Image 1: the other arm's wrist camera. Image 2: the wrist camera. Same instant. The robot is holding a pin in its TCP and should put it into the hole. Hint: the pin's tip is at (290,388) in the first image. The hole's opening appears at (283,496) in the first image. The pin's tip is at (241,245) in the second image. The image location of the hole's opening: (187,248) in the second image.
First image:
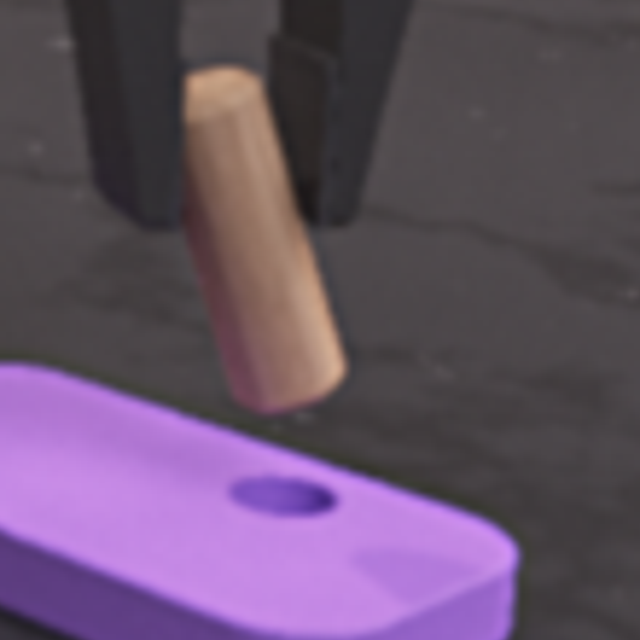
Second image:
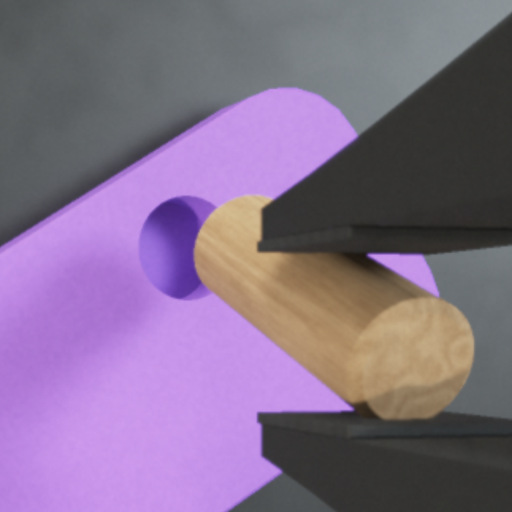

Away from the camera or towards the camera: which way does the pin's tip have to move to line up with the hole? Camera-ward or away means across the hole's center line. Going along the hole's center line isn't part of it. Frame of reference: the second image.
Towards
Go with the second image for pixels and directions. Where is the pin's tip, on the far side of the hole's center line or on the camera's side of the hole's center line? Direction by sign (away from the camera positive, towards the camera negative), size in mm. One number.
+1.0
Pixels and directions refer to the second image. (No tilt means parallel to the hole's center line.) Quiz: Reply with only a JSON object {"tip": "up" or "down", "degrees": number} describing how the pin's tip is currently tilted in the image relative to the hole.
{"tip": "up", "degrees": 21}
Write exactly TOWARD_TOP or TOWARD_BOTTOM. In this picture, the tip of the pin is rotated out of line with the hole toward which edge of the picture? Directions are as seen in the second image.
TOWARD_TOP
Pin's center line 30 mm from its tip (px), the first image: (214,135)
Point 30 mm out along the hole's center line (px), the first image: (303,229)
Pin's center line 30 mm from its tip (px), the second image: (384,345)
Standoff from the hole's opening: 12.6 mm
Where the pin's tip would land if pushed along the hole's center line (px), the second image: (195,252)
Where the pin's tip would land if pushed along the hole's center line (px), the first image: (282,500)
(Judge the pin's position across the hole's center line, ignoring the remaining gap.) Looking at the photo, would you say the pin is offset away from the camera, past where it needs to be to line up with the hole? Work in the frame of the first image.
No
